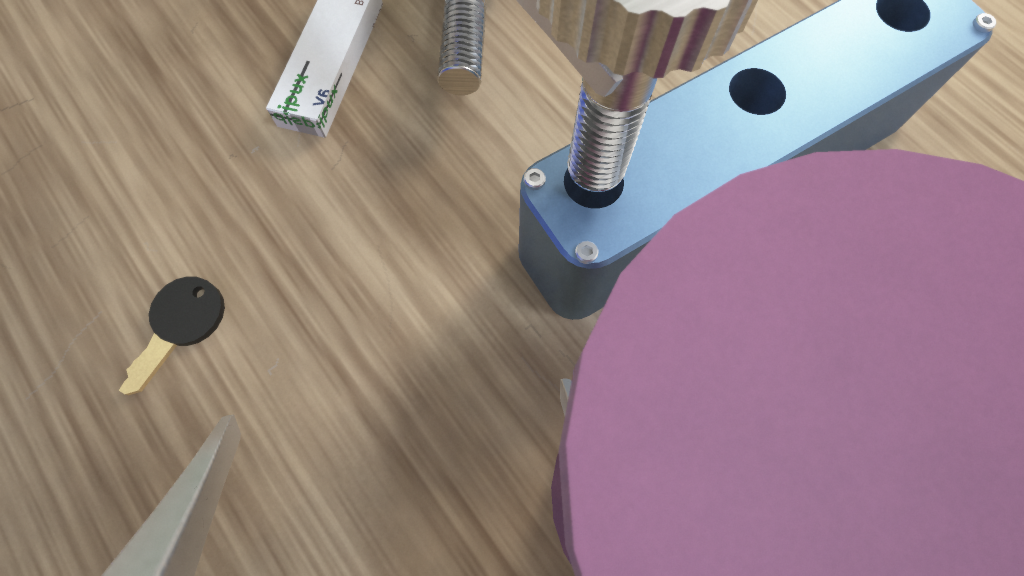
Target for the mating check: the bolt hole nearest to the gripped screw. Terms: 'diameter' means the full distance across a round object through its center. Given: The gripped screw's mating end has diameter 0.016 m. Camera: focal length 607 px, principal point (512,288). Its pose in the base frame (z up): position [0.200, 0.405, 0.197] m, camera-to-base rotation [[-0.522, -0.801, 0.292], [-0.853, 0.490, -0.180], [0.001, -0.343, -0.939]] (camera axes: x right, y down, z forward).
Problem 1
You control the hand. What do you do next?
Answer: It's lined up and straight, so slide it straight in.
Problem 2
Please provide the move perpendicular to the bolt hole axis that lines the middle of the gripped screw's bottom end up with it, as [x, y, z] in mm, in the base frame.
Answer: [-0.4, 0.0, 0.0]
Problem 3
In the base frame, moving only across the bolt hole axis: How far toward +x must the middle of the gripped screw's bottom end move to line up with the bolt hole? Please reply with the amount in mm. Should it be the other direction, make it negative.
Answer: -0.4
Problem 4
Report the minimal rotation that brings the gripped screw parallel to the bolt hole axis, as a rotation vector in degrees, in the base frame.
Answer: [0, 0, 0]
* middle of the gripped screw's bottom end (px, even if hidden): (596,167)
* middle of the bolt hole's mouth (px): (593,181)
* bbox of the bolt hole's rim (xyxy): [563, 155, 623, 208]
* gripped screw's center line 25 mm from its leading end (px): (611,109)
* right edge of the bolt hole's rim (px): (623,188)
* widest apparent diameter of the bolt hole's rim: 60 px
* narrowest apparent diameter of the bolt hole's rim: 52 px
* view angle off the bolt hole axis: 31 deg
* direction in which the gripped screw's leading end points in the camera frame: [-0.01, 0.35, 0.94]
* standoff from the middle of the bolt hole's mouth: 6.8 mm
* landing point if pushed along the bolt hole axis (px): (593,180)
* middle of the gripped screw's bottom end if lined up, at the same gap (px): (597,168)
